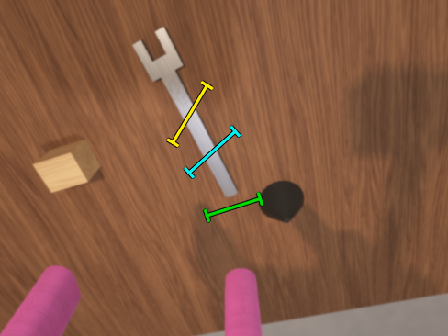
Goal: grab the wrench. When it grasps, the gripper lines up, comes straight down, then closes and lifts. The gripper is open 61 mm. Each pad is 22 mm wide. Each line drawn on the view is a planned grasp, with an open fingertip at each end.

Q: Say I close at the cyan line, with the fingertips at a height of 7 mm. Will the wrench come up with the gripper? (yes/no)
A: no
